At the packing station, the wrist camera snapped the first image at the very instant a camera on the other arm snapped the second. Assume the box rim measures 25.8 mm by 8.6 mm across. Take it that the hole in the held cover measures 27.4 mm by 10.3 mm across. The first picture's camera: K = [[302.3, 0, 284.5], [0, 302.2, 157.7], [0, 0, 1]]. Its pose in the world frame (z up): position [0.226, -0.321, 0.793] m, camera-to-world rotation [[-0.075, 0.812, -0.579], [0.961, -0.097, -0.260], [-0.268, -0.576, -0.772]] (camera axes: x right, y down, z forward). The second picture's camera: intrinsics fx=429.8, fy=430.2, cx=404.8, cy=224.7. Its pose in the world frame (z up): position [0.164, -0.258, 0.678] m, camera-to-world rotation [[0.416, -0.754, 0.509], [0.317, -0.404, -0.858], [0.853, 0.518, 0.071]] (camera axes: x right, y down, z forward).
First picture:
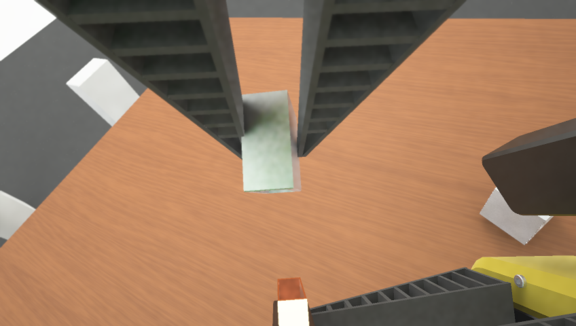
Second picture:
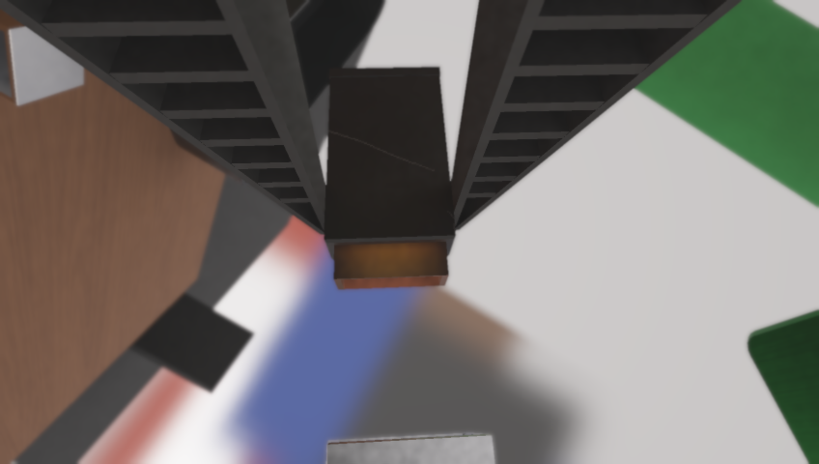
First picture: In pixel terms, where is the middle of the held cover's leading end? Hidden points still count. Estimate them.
(276,191)
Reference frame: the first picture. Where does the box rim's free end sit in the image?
(290,287)
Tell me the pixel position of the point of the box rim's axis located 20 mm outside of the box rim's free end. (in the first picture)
(286,226)
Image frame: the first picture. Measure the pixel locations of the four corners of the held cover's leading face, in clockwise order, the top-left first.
(243,192), (293,188), (301,191), (264,193)
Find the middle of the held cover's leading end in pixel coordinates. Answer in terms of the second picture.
(405,437)
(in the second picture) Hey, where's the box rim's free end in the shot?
(391,282)
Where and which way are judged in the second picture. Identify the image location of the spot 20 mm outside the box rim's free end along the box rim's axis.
(394,374)
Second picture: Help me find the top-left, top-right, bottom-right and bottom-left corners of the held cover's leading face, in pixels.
(326,440), (469,432), (491,433), (327,442)
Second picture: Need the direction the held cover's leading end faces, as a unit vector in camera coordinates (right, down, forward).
[-0.04, -0.91, 0.41]
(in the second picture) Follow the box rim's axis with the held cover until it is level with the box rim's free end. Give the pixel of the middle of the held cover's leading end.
(399,285)
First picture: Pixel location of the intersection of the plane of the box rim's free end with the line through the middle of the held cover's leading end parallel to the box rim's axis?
(282,289)
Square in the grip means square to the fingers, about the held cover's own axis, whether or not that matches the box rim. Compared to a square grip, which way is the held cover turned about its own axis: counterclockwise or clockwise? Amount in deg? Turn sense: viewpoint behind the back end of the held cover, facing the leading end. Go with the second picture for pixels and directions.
clockwise, 9 deg
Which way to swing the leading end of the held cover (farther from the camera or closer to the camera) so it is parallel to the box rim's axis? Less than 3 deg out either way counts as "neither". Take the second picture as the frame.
neither
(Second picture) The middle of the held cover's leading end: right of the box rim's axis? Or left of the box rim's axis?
right
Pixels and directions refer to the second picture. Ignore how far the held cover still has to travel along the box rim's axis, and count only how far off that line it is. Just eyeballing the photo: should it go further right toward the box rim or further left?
It should go further left.
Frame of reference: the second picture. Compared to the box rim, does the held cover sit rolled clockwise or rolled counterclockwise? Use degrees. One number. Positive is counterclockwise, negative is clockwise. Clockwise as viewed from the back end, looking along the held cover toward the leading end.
-9
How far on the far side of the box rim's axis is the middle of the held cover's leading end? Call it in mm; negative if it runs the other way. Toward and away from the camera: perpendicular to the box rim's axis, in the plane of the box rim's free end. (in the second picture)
2.7
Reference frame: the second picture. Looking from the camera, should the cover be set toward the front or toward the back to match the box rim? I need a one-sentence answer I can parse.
It should be set toward the front.
